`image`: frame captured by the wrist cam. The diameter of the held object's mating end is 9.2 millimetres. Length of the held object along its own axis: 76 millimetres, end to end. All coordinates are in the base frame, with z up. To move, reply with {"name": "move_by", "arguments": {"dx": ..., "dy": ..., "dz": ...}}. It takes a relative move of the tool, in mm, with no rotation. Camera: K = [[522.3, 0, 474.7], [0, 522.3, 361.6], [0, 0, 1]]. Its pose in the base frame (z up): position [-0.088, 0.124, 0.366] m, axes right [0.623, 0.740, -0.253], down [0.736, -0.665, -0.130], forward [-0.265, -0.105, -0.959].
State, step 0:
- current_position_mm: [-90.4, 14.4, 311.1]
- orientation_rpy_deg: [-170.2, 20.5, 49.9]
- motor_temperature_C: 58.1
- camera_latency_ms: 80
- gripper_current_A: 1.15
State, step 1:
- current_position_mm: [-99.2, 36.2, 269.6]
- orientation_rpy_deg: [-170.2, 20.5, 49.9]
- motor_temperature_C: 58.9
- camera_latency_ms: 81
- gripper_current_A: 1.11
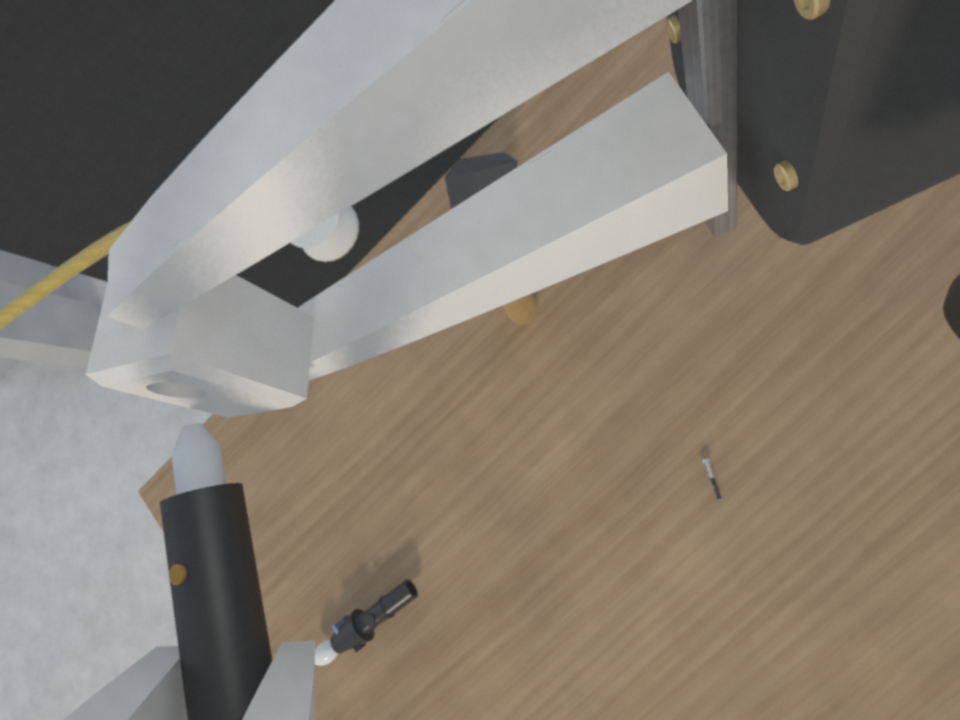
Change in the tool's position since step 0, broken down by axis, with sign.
[-8.8, 21.8, -41.5]
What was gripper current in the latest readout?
1.11 A
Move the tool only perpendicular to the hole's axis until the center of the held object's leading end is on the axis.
{"name": "move_by", "arguments": {"dx": 1.2, "dy": 5.0, "dz": 10.1}}
